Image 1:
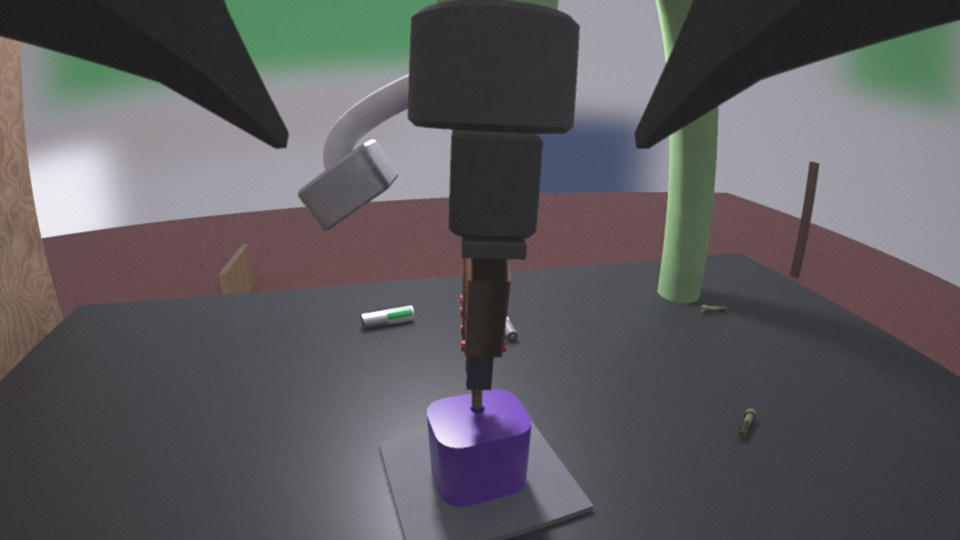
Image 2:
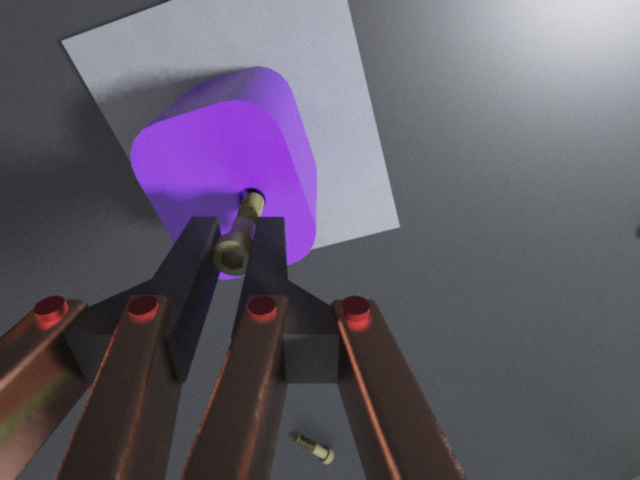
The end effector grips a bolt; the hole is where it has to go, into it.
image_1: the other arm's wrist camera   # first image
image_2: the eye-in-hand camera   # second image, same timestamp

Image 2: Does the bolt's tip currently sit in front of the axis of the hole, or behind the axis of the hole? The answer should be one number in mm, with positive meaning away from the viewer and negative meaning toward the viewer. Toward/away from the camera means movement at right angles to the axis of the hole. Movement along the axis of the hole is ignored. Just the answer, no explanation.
-1
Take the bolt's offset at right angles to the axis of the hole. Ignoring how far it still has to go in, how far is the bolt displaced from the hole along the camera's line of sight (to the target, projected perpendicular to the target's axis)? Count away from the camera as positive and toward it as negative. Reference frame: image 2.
-1 mm
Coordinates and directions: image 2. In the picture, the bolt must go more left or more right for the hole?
More left
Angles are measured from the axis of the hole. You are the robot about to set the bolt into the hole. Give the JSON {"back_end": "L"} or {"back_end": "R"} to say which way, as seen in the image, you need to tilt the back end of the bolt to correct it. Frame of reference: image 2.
{"back_end": "R"}
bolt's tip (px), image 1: (477, 405)
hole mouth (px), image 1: (477, 408)
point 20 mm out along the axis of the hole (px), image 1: (477, 378)
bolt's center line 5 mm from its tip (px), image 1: (476, 398)
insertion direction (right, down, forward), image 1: [0.00, 0.94, 0.35]
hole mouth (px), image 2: (251, 200)
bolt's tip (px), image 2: (253, 201)
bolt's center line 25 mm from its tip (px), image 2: (235, 251)
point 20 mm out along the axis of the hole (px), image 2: (239, 238)
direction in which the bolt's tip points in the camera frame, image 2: [0.03, -0.52, 0.85]
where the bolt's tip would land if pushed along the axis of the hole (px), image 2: (254, 199)
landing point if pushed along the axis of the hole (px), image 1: (477, 407)
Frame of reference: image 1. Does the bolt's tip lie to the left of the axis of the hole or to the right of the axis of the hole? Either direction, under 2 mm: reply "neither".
neither
